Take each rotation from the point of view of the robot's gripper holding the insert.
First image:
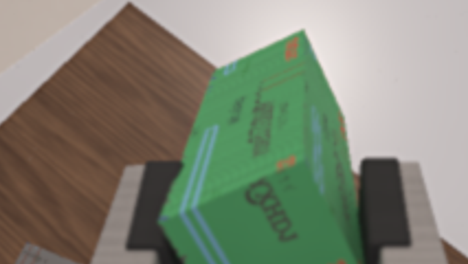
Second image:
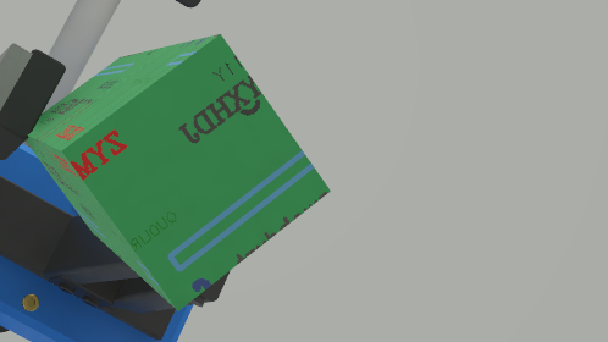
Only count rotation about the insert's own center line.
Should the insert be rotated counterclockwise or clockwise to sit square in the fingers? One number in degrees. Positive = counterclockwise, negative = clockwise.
-24
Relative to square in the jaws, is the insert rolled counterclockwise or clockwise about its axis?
counterclockwise
